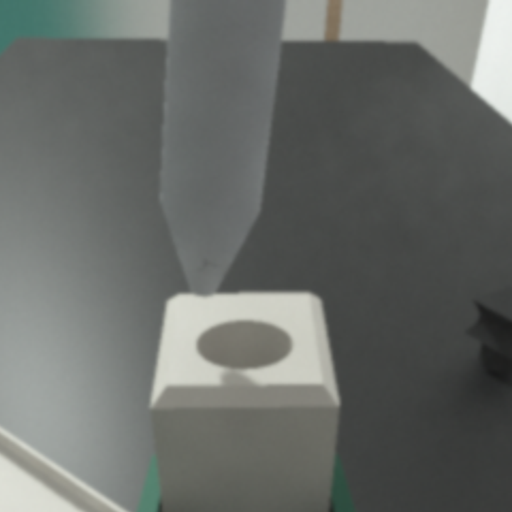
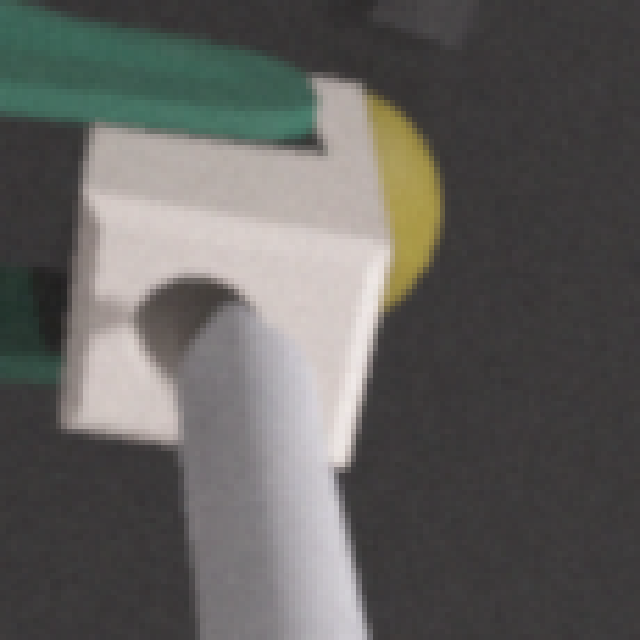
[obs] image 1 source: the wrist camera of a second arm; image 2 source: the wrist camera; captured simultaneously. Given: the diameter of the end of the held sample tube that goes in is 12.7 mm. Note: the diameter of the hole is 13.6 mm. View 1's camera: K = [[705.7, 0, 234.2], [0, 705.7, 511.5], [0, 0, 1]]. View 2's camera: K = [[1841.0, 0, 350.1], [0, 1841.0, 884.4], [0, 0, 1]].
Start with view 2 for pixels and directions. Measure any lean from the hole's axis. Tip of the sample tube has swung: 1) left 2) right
1
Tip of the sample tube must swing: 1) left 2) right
2
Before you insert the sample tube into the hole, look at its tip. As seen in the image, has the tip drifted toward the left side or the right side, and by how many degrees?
The left side, 5 degrees
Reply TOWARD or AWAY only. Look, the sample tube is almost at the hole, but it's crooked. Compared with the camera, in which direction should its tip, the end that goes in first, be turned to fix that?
AWAY
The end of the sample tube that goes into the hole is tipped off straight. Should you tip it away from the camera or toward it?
away
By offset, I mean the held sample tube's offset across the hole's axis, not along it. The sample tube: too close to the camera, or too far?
Too close
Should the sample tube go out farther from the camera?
Yes
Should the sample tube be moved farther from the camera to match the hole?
Yes
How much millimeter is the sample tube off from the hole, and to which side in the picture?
3.6 mm to the right
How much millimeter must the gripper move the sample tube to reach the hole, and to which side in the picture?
3.6 mm to the left
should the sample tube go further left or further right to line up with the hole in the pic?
further left
